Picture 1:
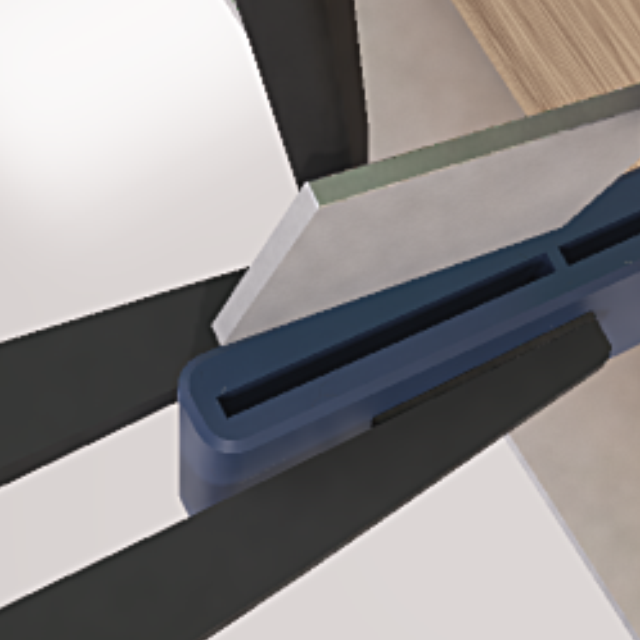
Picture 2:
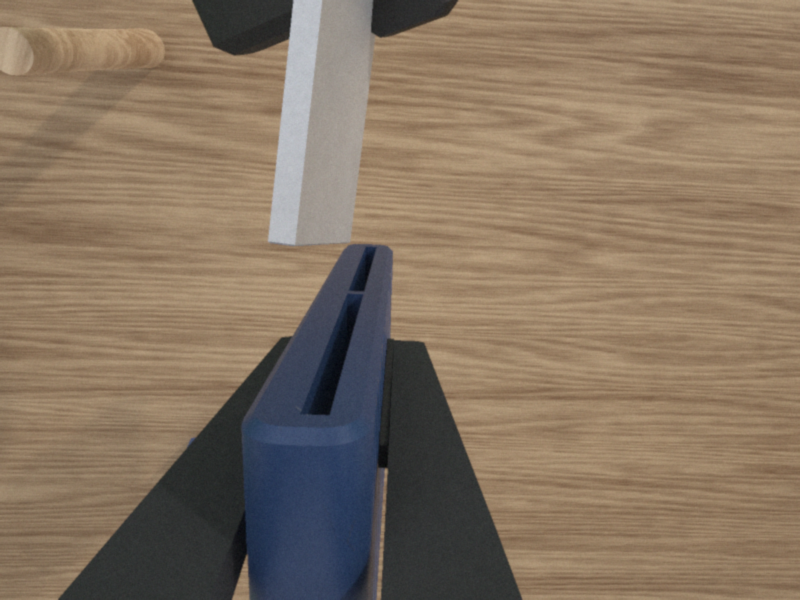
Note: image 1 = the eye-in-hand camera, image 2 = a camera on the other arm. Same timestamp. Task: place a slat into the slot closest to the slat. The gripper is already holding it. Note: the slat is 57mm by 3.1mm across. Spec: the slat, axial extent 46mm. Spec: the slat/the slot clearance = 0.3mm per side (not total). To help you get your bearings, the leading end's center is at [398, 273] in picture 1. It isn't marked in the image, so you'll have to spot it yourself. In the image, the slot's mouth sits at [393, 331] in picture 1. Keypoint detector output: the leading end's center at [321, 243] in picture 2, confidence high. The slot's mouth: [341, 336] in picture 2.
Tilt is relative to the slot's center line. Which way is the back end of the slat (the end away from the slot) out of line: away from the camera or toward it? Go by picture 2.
Away from the camera
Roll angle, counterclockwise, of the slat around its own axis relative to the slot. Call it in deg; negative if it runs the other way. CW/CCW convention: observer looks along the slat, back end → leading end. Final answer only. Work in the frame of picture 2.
-1
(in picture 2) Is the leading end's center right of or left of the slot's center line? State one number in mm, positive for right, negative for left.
-3
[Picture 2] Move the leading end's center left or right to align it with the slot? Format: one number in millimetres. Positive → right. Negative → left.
3
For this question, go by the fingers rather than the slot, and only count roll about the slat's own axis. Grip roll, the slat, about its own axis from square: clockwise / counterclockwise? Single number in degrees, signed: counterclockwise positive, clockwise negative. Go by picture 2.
27
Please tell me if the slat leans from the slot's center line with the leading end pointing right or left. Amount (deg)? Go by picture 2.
left, 7 deg
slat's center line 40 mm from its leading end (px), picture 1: [511, 151]
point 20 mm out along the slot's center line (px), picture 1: [414, 282]
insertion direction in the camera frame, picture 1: [-0.24, 0.23, 0.94]
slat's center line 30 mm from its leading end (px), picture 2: [343, 54]
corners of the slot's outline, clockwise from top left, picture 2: [347, 293], [363, 294], [329, 415], [299, 414]
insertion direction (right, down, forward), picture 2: [-0.04, 0.96, 0.27]
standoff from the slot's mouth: 16 mm
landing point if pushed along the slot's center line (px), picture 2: [321, 336]
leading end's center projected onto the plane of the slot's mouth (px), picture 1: [382, 313]
